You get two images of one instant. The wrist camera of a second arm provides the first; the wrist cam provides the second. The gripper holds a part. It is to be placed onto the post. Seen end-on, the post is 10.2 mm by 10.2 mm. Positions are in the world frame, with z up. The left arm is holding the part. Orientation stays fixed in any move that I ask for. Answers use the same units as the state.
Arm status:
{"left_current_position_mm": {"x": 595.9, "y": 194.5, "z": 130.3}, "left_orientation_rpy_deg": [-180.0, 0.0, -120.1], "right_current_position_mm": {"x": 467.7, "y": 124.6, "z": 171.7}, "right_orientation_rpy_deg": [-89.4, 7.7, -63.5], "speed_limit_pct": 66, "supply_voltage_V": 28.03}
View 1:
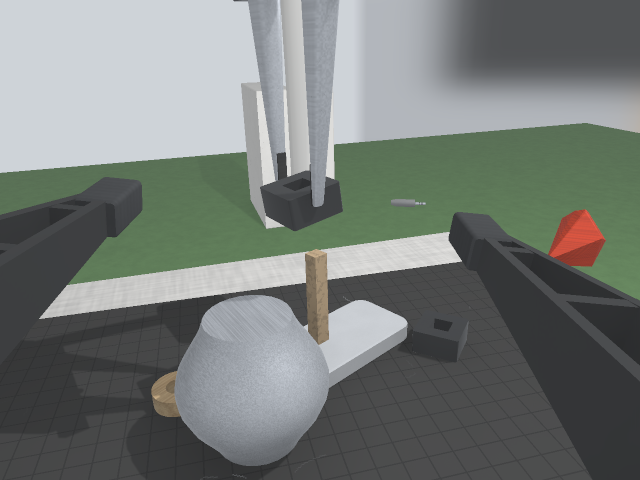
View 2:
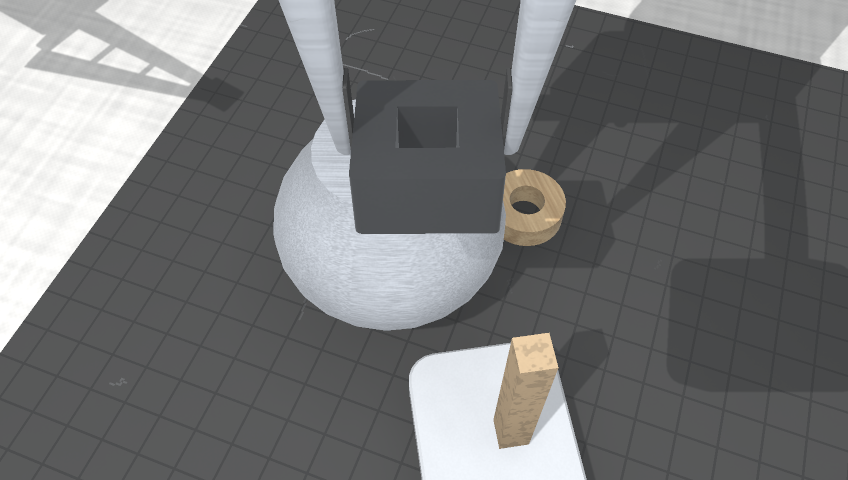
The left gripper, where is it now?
{"x": 595.9, "y": 194.5, "z": 130.3}
